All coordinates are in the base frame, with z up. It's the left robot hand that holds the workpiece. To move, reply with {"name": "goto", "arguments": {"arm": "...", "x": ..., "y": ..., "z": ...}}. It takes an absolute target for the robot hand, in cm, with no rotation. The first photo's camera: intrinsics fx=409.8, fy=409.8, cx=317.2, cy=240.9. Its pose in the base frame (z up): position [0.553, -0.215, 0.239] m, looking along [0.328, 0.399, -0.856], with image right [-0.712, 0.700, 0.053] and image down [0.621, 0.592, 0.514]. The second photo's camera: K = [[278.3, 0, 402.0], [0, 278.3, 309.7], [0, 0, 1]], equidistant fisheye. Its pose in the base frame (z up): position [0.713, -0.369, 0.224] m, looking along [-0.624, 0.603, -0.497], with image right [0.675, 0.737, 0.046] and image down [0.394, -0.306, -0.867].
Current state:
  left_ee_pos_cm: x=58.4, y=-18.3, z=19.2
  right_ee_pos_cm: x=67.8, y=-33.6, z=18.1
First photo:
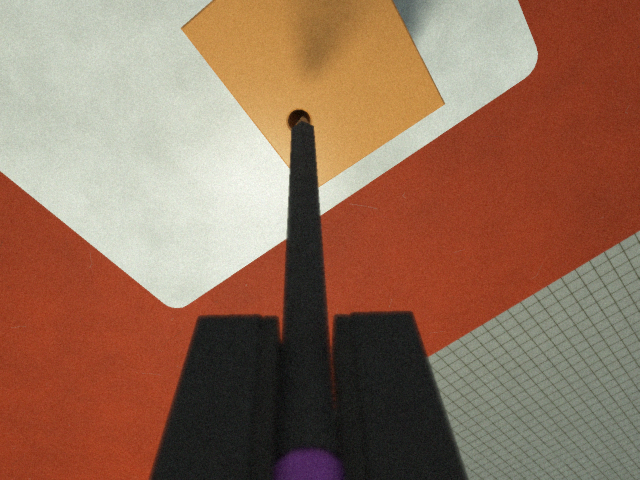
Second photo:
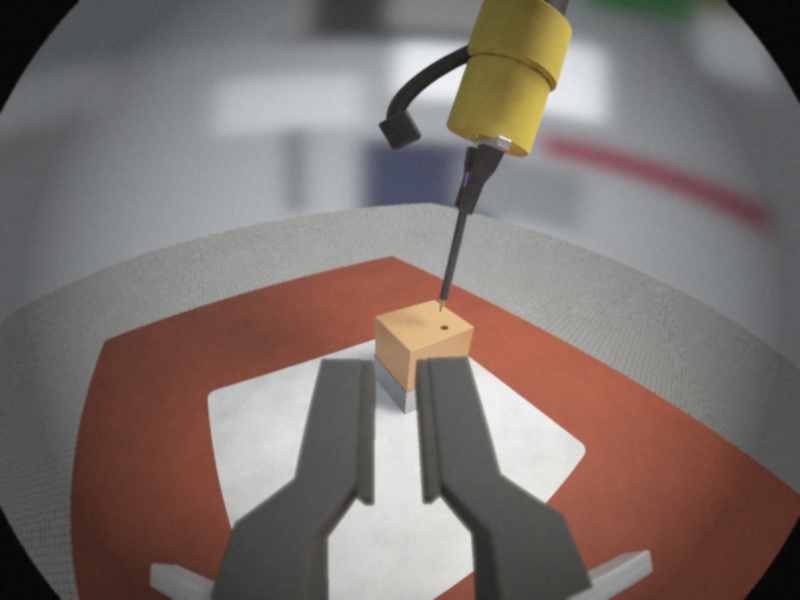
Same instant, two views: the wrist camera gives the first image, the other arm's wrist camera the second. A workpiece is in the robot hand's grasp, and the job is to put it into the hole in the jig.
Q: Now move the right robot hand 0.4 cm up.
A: {"name": "goto", "arguments": {"arm": "right", "x": 67.8, "y": -33.6, "z": 18.5}}
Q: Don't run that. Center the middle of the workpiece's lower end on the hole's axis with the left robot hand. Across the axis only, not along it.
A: {"name": "goto", "arguments": {"arm": "left", "x": 58.9, "y": -18.0, "z": 19.2}}
